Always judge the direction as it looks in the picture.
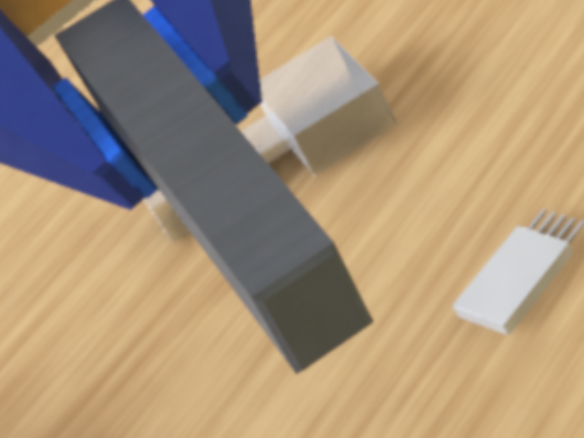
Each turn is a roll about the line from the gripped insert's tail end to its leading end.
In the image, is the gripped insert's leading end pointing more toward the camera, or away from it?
Toward

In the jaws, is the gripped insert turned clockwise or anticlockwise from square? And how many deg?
Clockwise, 9.3°
